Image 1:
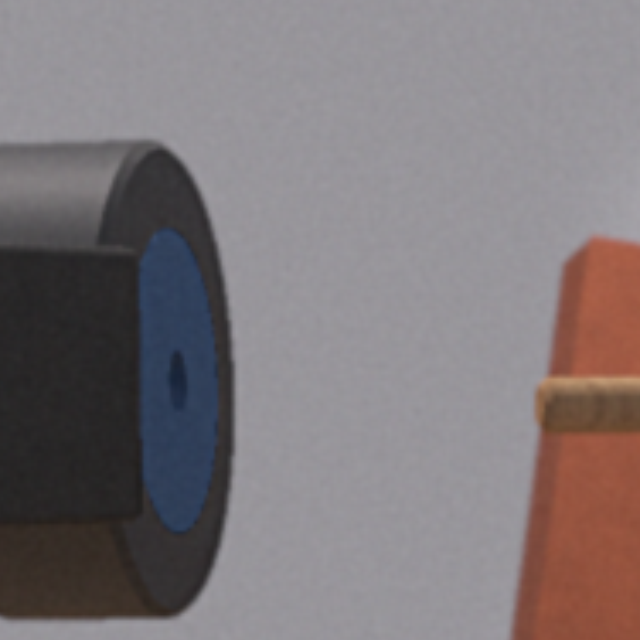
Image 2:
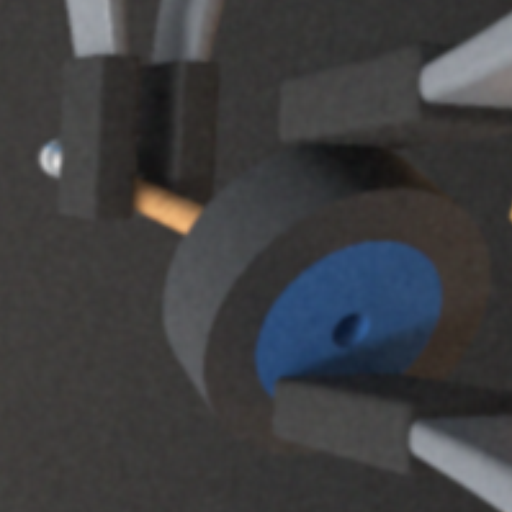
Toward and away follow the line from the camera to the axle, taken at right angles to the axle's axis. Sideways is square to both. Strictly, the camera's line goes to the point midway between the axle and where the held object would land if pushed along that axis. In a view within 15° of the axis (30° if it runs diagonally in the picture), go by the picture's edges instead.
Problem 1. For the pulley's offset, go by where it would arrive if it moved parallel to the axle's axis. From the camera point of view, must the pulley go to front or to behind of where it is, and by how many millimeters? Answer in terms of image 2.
To behind, 3 mm

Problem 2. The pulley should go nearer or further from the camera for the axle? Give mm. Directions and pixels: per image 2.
Further, 3 mm.

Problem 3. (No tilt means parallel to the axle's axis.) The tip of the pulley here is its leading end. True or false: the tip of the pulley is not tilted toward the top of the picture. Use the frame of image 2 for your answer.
False

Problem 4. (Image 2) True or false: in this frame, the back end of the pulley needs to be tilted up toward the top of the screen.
True

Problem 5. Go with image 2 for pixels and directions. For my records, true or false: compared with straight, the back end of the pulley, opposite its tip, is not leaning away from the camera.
False
